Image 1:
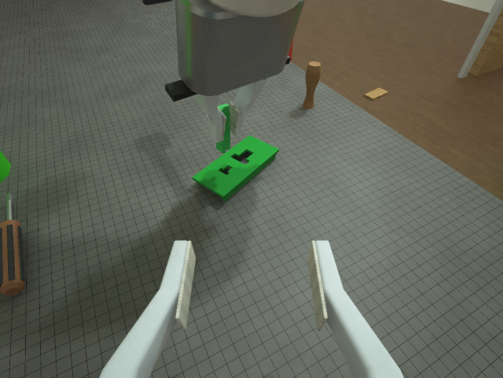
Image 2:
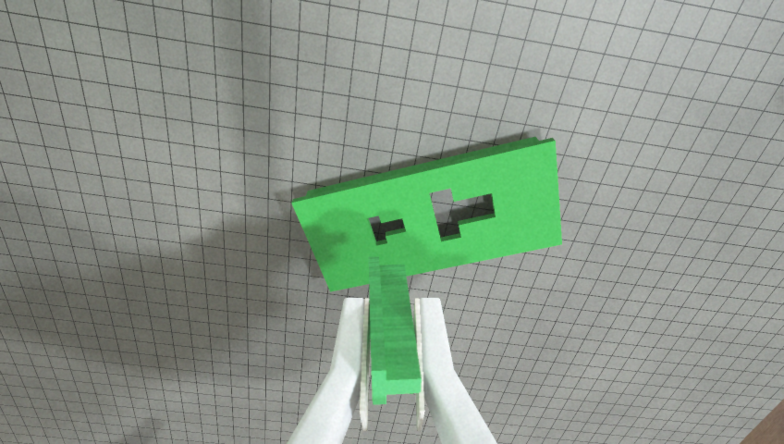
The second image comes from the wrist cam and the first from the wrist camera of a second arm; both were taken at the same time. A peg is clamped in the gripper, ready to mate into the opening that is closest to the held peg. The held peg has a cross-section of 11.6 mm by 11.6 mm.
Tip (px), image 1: (224, 149)
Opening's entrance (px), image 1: (226, 169)
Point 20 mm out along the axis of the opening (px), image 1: (225, 154)
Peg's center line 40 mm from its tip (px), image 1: (222, 112)
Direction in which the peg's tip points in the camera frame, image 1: [-0.03, 0.74, 0.67]
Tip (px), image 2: (386, 270)
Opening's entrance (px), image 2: (387, 228)
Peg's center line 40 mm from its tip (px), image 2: (394, 367)
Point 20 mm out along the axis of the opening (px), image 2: (387, 260)
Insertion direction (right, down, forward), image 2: [0.00, -0.52, 0.85]
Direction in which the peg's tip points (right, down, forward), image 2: [-0.06, -0.50, 0.87]
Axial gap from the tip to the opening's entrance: 26 mm
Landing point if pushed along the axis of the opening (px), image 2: (387, 227)
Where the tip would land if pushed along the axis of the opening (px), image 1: (225, 169)
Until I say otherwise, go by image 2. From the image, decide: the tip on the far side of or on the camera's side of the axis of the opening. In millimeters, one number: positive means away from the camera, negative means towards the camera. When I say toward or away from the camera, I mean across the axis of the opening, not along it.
-1
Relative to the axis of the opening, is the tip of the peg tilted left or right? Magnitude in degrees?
Left, 3 degrees
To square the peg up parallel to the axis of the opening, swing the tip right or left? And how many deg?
Right, 3 degrees
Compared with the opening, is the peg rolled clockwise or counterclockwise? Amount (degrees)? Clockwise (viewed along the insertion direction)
Clockwise, 15 degrees
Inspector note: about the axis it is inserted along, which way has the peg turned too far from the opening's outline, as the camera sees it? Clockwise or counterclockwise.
clockwise
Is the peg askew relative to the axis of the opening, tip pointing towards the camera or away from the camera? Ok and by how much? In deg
Away, 2 degrees
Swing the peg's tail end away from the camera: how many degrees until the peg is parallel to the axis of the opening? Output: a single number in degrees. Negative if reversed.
2
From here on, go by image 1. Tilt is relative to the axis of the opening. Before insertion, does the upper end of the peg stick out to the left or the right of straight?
right
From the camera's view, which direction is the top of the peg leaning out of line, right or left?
Right
